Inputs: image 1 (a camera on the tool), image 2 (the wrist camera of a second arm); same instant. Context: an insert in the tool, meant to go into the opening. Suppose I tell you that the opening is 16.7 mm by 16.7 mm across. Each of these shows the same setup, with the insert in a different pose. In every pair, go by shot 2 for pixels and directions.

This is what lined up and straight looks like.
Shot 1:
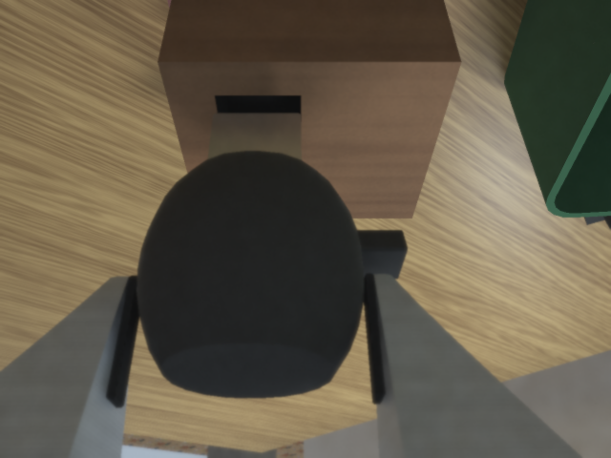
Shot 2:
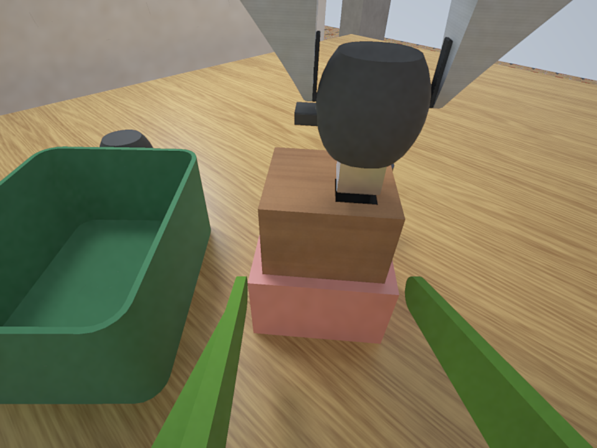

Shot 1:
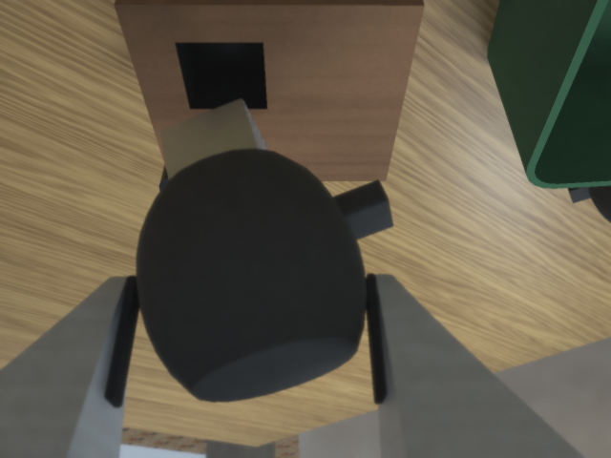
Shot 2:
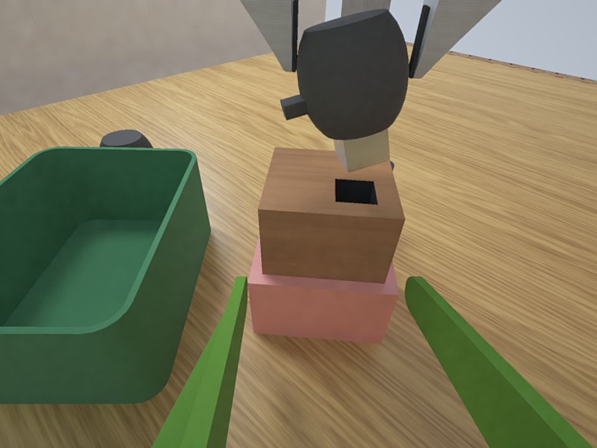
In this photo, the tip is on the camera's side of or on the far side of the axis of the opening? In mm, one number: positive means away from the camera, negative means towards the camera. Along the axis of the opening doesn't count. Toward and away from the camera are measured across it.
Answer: 4.8
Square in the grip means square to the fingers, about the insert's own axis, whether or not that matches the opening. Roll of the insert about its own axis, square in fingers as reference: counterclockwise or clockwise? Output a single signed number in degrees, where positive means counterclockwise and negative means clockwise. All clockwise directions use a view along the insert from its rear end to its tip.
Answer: 15
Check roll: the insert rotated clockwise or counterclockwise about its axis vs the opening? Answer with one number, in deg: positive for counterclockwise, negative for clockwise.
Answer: 15
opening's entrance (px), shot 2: [355, 191]
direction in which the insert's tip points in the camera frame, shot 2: [0.23, 0.79, 0.57]

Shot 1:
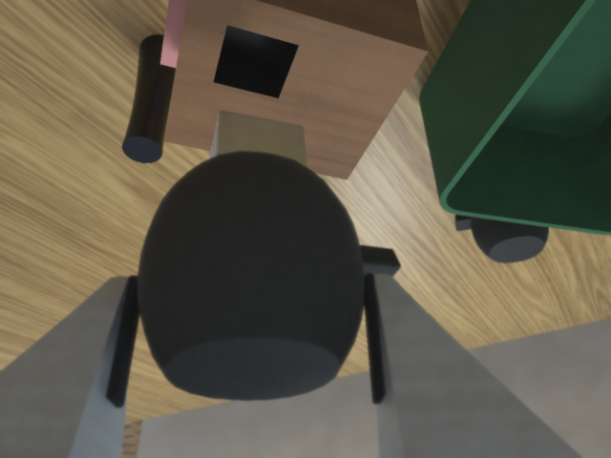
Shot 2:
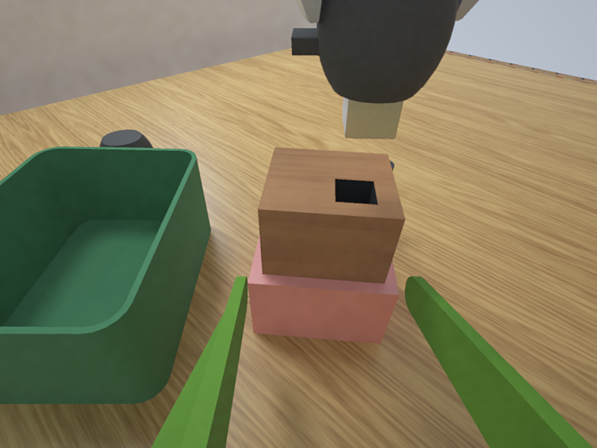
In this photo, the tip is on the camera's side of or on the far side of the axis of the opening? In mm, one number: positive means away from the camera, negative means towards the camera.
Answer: -2.3
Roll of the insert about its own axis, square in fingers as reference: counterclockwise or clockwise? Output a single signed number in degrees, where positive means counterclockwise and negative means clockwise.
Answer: -16
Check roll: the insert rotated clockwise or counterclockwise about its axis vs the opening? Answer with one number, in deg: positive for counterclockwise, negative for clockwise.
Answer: 2
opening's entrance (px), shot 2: [355, 191]
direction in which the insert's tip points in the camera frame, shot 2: [0.01, 0.72, 0.69]

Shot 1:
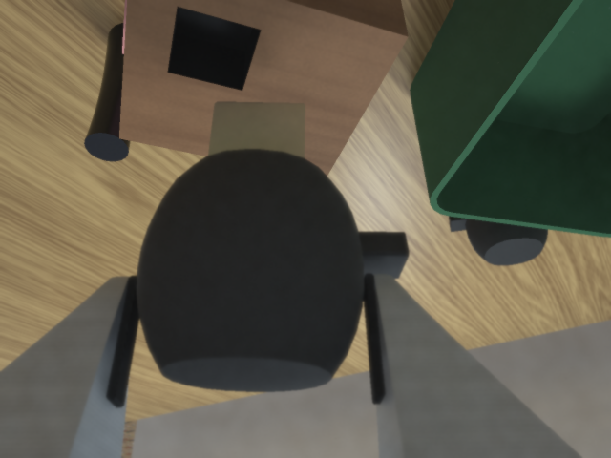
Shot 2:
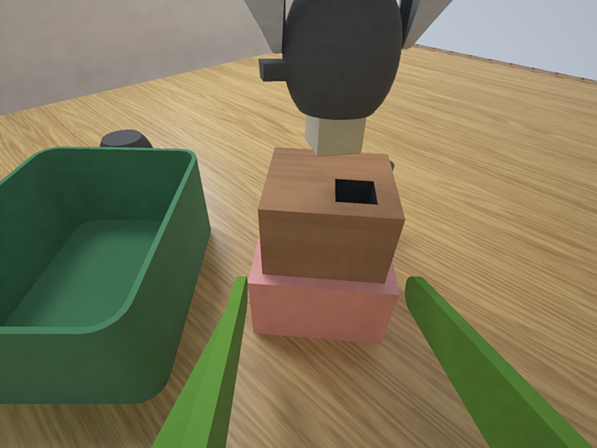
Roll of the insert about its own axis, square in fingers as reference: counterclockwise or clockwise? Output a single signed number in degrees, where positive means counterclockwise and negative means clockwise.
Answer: 0
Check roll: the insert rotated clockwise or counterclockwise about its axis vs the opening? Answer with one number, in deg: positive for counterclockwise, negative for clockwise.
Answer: 18
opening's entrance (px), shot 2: [355, 191]
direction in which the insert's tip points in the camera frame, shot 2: [-0.03, 0.82, 0.57]

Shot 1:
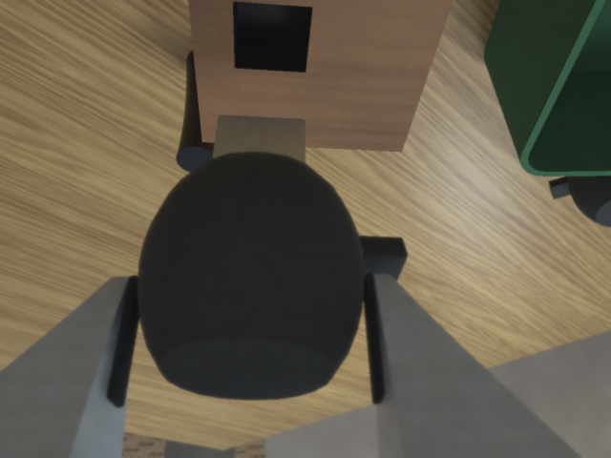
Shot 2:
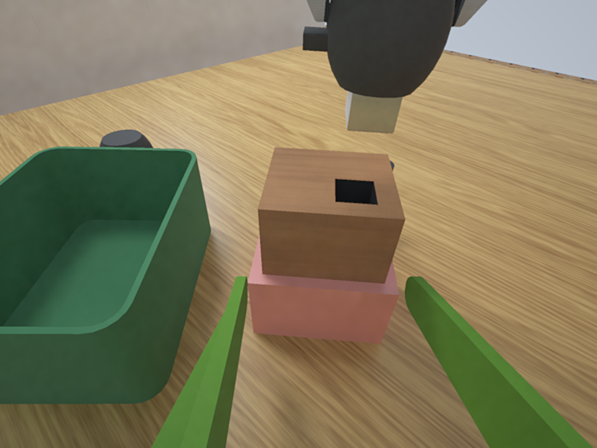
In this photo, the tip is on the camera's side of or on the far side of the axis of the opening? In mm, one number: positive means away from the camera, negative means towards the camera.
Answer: 7.2
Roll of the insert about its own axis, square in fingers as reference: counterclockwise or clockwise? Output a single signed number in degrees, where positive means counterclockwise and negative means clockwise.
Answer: -4
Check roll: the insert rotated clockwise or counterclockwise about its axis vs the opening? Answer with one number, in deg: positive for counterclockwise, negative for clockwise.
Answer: 1
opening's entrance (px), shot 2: [355, 191]
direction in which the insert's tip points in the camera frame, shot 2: [-0.04, 0.75, 0.66]
